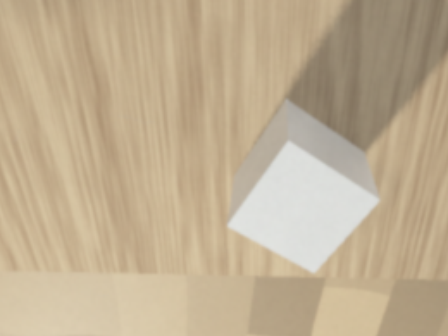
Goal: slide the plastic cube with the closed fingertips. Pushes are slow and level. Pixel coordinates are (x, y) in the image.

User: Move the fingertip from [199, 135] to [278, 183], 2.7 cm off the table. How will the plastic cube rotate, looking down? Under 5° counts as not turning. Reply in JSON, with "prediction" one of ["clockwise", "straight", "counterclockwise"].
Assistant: {"prediction": "straight"}
